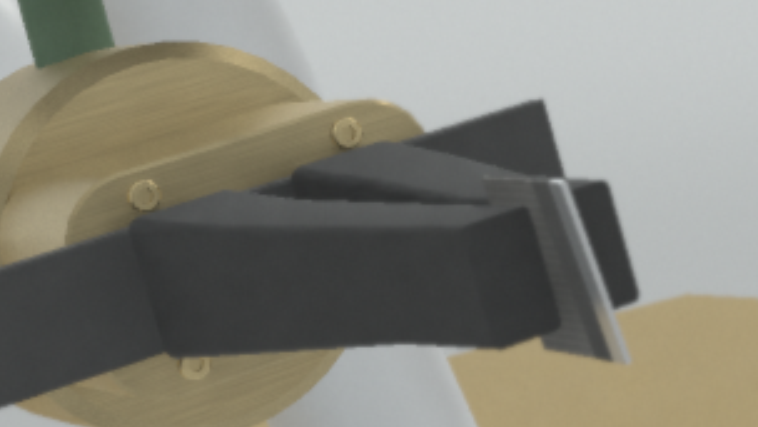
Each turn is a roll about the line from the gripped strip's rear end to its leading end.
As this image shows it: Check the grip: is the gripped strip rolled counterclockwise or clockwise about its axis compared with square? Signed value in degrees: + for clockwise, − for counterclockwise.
-5
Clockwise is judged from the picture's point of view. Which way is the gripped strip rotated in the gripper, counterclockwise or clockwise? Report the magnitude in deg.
5° counterclockwise
